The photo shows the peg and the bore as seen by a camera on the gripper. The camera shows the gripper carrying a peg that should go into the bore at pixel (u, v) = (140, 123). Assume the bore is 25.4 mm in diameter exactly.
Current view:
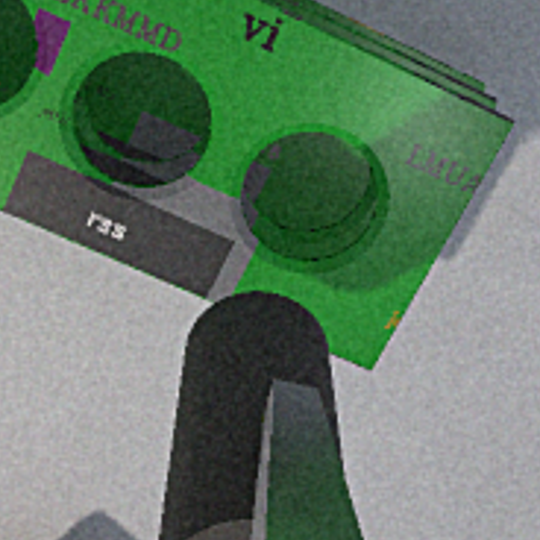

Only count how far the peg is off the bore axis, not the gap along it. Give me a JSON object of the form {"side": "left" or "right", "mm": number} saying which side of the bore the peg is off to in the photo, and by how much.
{"side": "right", "mm": 25.7}
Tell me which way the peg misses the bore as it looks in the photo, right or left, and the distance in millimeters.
Right, 25.7 millimeters
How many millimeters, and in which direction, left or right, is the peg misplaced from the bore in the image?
25.7 mm, right
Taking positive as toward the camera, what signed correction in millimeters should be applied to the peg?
+28.9 mm
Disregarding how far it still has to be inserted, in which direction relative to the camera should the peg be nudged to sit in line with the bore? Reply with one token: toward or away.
toward
